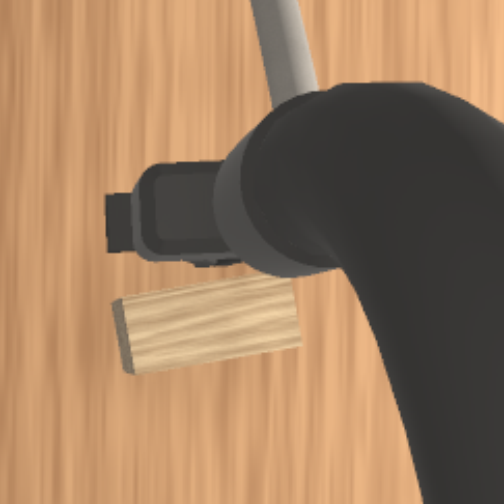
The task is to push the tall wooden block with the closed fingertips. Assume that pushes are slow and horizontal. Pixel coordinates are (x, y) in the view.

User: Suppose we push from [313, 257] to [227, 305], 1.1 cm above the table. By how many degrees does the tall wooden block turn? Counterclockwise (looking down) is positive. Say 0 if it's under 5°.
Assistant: 0

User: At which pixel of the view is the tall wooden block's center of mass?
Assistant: [200, 322]

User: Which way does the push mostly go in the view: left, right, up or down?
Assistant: left
